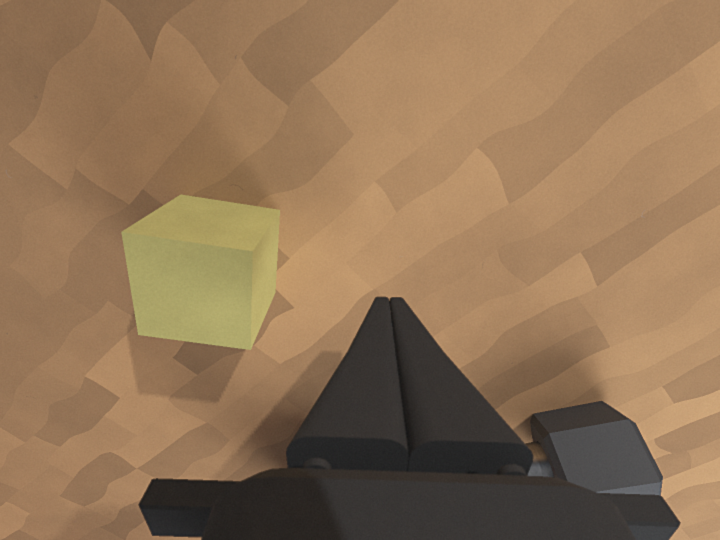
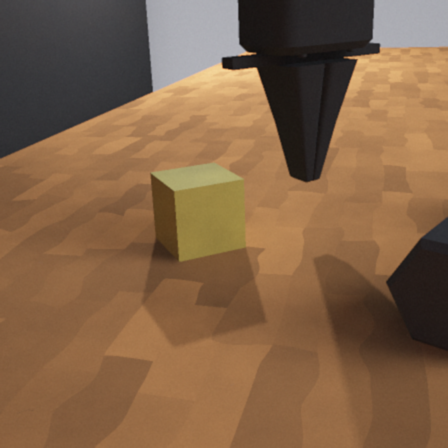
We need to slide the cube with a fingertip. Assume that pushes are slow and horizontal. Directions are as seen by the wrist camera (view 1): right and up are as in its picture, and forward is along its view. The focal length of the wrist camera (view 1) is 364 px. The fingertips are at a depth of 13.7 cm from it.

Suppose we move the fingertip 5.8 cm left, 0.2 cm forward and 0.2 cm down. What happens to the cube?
It slides, and turns clockwise by about 20° (seen from above).

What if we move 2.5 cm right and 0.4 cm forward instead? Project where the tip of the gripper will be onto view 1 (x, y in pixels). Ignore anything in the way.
(451, 312)

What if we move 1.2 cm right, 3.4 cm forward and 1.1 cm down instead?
(407, 328)
